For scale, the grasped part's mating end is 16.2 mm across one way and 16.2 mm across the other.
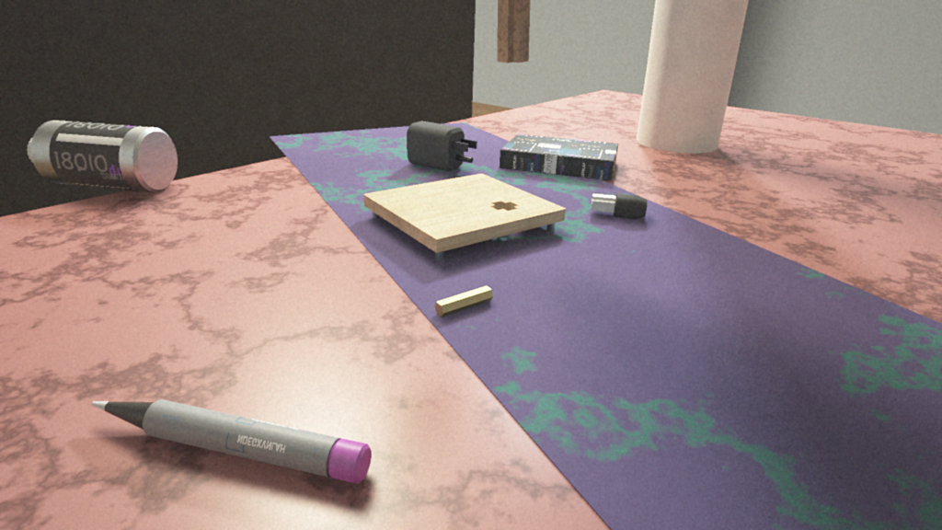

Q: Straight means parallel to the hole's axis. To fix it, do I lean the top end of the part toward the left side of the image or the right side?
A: Right side
